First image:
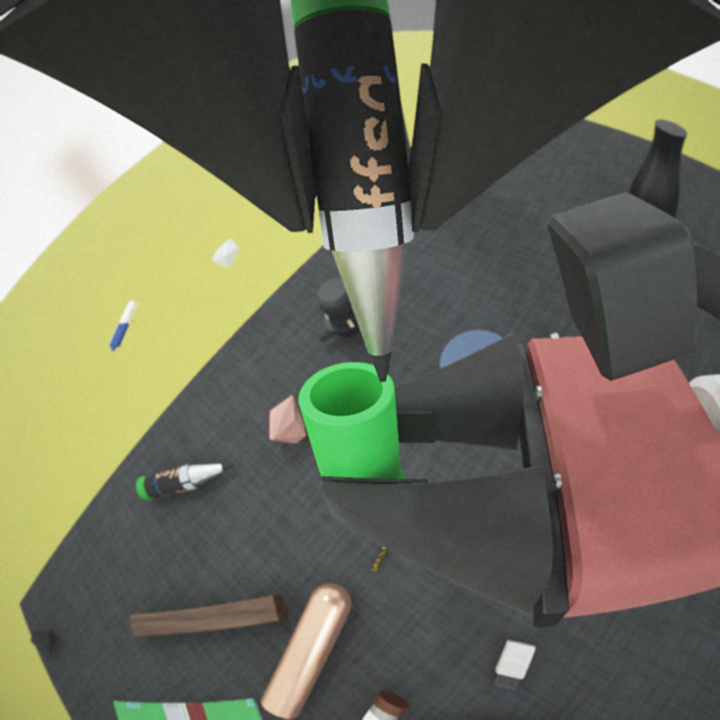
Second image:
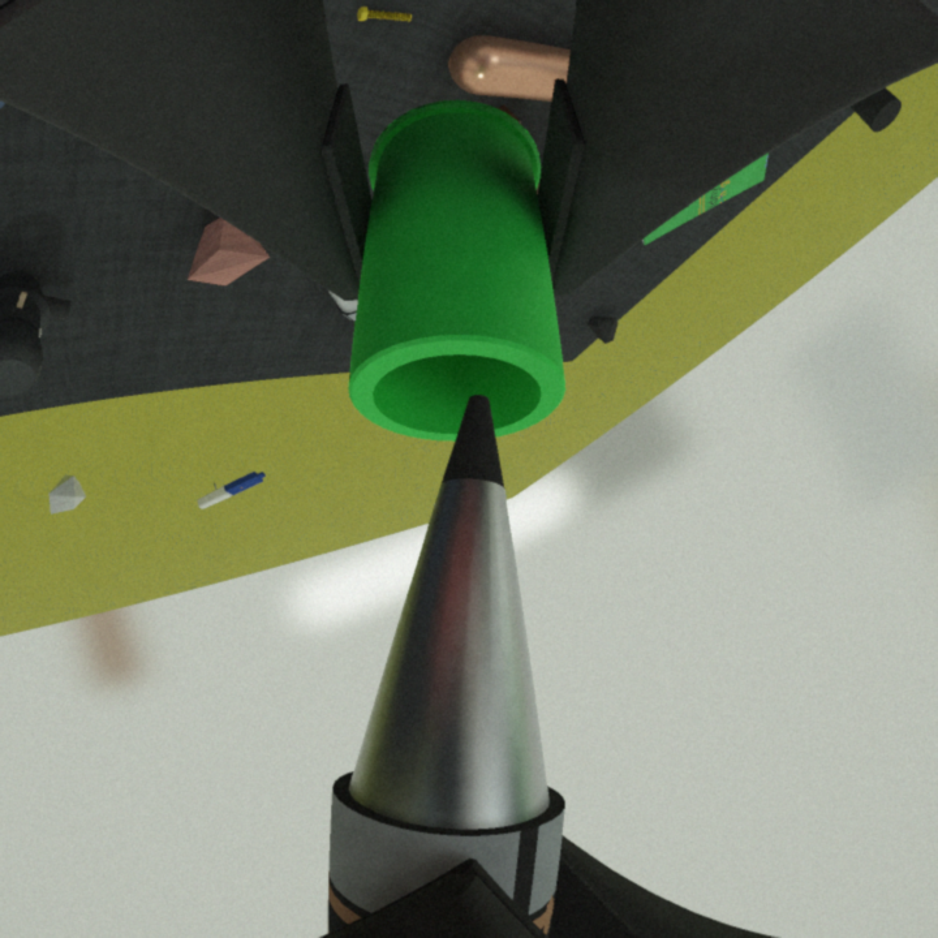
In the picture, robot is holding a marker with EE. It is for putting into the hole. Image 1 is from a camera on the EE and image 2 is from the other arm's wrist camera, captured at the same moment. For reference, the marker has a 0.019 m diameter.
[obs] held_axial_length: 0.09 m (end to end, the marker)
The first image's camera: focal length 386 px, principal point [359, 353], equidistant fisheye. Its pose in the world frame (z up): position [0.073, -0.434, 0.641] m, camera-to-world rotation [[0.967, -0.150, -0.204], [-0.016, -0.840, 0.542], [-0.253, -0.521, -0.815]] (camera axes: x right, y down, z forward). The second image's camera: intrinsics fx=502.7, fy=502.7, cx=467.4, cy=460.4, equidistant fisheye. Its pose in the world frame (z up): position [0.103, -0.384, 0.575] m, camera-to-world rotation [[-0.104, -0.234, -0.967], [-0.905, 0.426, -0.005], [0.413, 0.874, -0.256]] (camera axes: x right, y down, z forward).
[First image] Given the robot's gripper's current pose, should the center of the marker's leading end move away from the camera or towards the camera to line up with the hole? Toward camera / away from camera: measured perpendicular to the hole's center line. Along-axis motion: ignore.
away

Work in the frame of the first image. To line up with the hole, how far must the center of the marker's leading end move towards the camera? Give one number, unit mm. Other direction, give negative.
-5

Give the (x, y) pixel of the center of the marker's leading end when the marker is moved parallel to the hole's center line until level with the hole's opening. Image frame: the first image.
[384, 397]

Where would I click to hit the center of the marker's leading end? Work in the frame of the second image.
[479, 399]

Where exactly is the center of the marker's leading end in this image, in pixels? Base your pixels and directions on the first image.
[382, 380]

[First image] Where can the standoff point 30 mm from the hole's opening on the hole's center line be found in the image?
[327, 288]

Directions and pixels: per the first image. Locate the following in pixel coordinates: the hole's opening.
[345, 390]

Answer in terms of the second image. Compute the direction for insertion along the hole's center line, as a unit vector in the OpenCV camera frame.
[-0.02, -0.93, 0.35]

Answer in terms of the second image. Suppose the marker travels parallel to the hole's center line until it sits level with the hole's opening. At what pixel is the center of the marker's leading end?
[477, 349]

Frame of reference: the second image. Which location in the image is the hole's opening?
[457, 400]

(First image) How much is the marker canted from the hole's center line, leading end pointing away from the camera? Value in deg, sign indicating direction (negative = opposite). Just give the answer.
-5

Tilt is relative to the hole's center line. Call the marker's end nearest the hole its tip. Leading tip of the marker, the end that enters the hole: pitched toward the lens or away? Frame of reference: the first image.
Toward the lens

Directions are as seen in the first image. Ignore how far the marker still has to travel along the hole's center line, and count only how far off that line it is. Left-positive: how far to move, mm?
10 mm

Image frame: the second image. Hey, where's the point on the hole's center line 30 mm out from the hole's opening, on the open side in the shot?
[461, 666]

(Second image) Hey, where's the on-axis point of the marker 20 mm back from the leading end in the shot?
[462, 618]

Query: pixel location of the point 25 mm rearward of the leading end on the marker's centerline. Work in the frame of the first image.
[373, 284]

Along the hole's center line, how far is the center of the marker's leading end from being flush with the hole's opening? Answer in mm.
6 mm

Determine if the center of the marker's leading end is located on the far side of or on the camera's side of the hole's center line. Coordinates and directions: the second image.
camera's side

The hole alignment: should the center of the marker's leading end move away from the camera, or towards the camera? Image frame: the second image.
away
